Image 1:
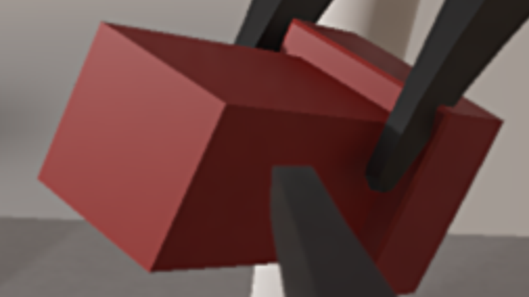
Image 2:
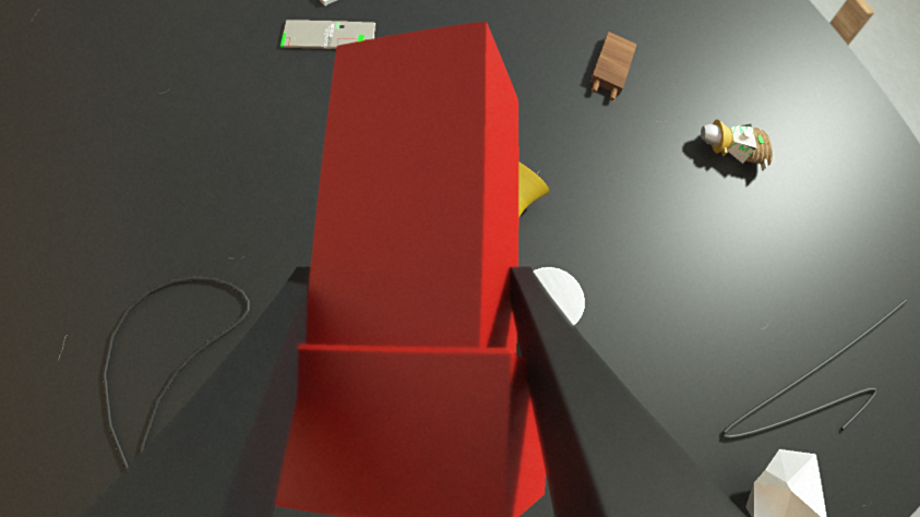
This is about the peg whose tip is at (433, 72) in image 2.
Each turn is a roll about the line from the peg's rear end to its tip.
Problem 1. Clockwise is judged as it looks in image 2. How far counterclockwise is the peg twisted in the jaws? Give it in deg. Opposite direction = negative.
19.9
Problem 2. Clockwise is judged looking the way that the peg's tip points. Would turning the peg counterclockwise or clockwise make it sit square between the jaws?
clockwise
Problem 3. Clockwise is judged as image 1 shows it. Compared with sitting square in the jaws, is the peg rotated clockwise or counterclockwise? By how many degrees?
clockwise, 19.9°
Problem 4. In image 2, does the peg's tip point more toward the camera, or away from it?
away
